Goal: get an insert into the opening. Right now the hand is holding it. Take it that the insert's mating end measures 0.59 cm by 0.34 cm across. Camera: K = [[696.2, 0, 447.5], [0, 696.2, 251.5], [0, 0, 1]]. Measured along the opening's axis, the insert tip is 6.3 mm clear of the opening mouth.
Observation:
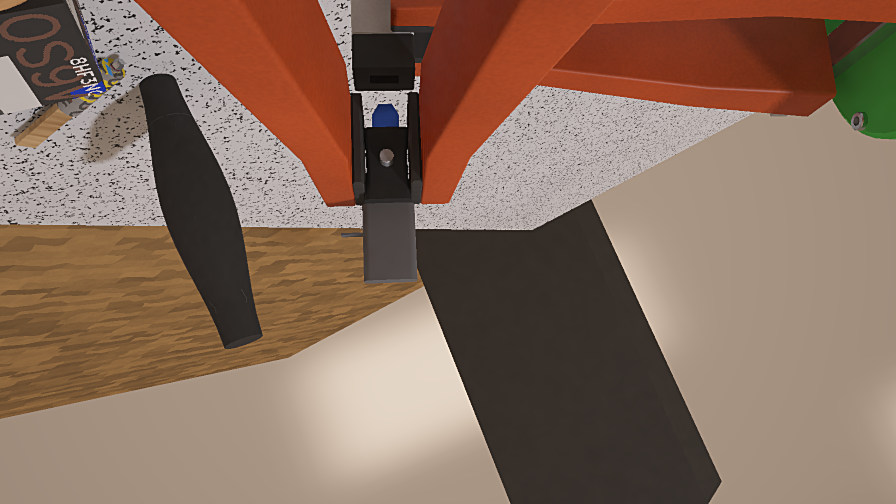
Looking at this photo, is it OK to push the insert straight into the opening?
Yes. It's lined up and straight, so slide it straight in.
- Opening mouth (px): [384, 79]
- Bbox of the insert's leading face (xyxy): [378, 103, 391, 107]
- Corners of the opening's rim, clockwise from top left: [369, 75], [398, 75], [398, 83], [370, 83]
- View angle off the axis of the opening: 63°
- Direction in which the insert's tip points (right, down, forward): [-0.05, -0.97, 0.23]
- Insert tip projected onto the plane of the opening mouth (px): [384, 79]
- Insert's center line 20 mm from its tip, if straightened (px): [387, 190]
